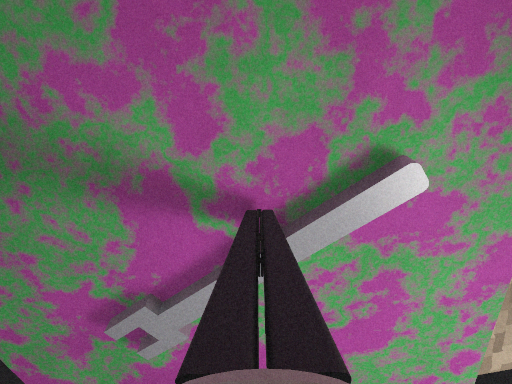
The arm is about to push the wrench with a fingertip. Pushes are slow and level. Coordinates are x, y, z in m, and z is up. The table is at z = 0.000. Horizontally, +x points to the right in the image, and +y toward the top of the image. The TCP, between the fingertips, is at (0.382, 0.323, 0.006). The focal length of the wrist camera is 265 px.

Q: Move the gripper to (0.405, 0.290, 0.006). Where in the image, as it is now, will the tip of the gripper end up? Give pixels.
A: (293, 260)

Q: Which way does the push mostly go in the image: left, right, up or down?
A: down

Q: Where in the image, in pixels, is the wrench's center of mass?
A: (234, 277)

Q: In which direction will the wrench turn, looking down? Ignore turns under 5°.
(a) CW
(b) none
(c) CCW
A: a

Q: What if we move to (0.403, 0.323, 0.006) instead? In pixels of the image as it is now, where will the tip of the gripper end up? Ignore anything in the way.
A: (294, 219)

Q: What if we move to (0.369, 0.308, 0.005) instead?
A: (239, 239)

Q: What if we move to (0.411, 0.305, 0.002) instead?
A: (303, 239)

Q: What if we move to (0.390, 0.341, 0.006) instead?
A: (274, 193)
